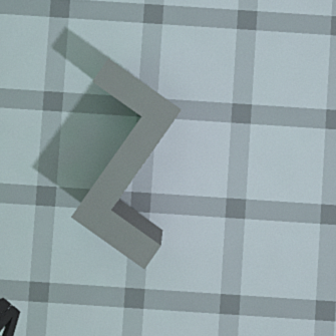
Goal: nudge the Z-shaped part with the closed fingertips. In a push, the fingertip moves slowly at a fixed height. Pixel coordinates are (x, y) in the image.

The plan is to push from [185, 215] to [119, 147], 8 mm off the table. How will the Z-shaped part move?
It slides along with almost no turn.
